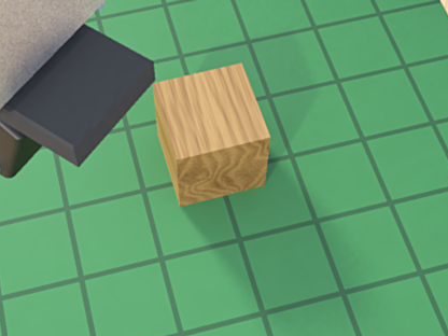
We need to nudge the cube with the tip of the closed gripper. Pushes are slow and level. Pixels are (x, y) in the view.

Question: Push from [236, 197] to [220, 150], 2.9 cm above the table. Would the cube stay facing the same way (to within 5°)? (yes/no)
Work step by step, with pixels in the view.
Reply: In the view, it goes mostly up.
The center of mass is at [210, 136]. Projected to the push's height, it's at [210, 121].
The push's line passes through the center of mass.
Pushing up, through the center of mass, slides it with almost no turn.
Answer: yes
